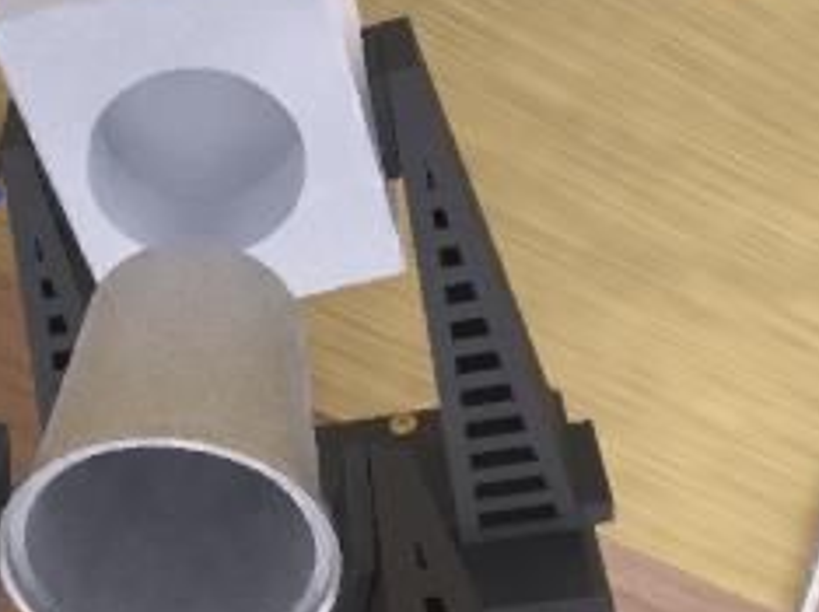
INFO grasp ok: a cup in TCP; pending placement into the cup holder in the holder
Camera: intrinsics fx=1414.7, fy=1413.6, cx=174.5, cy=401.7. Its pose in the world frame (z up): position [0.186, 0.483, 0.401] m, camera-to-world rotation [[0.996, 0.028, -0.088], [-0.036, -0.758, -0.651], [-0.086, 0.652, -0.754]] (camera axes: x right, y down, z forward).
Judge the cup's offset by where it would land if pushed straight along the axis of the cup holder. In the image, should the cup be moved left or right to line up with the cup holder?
Left
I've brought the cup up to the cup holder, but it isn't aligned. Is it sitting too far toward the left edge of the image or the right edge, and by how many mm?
The right edge, 1.0 mm
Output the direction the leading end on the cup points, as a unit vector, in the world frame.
[-0.01, 0.00, -1.00]
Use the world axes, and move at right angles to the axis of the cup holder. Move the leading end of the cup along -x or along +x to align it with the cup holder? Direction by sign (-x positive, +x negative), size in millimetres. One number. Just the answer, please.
0.6
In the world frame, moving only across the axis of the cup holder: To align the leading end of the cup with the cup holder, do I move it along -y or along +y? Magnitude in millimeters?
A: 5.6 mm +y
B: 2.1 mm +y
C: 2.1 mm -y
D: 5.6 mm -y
A
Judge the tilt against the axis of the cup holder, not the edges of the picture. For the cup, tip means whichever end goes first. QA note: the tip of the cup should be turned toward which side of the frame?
Left
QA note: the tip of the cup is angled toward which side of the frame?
Right
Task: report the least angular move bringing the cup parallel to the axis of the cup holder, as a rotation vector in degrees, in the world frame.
[0, 2, 0]
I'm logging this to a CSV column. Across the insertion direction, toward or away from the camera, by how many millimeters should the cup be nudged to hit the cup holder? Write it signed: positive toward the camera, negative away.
5.5
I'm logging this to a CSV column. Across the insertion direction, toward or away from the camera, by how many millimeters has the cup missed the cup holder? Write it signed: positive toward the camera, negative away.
-5.5
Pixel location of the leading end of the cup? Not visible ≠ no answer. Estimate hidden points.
(194, 330)
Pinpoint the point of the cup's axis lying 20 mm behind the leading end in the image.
(181, 443)
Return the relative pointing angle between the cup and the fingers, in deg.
2
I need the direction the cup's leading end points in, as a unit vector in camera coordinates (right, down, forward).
[0.08, -0.65, 0.76]
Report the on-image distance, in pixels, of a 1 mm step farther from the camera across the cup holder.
6.6
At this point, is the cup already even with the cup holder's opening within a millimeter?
No
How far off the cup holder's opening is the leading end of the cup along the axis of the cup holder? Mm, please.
27.6 mm
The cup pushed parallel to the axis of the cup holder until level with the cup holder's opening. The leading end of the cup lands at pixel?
(201, 204)
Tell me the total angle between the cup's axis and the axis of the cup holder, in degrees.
2
